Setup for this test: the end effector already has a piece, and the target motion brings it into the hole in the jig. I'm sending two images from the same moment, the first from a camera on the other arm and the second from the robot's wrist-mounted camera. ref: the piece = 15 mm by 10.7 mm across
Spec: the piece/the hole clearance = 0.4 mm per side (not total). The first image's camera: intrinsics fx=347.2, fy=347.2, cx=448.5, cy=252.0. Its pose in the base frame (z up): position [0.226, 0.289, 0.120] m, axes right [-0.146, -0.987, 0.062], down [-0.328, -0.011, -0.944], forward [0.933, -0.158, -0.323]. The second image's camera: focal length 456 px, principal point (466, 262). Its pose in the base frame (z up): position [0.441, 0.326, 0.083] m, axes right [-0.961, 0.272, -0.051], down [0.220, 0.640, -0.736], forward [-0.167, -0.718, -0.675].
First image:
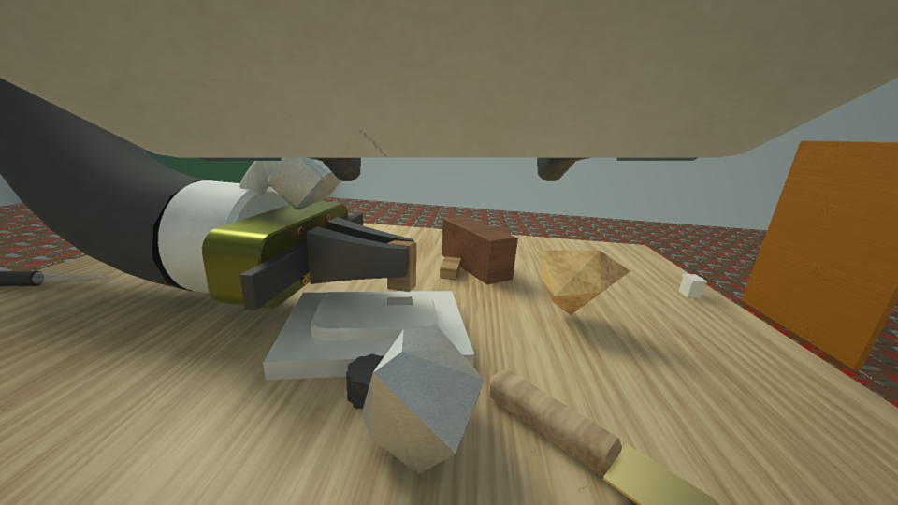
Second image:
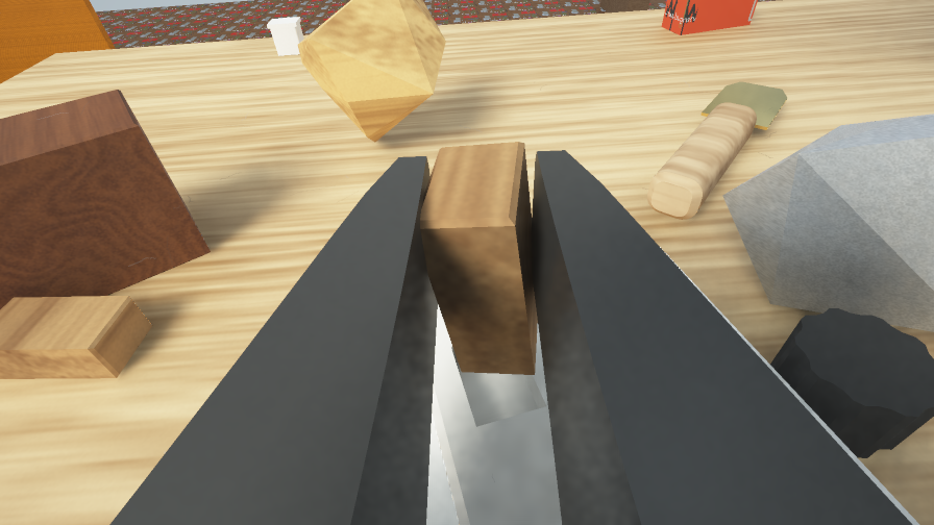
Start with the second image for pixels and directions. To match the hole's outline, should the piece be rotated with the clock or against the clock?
against
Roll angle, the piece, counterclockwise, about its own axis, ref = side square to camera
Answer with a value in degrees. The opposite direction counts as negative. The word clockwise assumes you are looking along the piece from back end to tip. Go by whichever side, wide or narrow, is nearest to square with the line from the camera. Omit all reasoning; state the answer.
-15
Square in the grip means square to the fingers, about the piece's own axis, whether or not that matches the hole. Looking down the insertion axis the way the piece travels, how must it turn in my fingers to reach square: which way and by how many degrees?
Counterclockwise, 8 degrees
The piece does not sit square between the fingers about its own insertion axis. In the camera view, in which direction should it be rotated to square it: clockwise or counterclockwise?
Counterclockwise
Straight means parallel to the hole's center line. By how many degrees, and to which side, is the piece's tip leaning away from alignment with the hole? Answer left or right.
7 degrees, right
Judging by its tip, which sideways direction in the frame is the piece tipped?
Right
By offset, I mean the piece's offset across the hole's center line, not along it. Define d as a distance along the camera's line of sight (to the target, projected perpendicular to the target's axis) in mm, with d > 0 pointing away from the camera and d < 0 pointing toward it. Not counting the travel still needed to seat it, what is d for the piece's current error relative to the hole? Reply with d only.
1.4
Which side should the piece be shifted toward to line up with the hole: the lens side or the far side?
the lens side
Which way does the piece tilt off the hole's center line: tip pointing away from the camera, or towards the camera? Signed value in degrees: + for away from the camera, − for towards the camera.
+3
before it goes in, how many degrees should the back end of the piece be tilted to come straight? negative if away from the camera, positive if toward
-3°
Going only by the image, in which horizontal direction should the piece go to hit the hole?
Leftward
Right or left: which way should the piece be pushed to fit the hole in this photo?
It should be pushed to the left.
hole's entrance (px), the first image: (399, 300)
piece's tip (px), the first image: (401, 288)
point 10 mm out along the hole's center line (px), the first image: (400, 286)
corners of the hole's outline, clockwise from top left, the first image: (387, 296), (412, 296), (412, 304), (387, 305)
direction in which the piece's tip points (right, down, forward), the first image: [-0.03, 0.98, 0.20]
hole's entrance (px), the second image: (495, 374)
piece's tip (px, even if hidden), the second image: (502, 333)
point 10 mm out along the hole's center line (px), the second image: (495, 337)
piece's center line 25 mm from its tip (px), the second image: (477, 208)
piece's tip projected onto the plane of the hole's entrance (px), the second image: (502, 367)
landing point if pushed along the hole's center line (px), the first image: (401, 301)
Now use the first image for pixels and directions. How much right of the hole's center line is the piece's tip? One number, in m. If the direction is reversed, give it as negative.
+0.0010
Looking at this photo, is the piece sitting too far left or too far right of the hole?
It's sitting too far right.
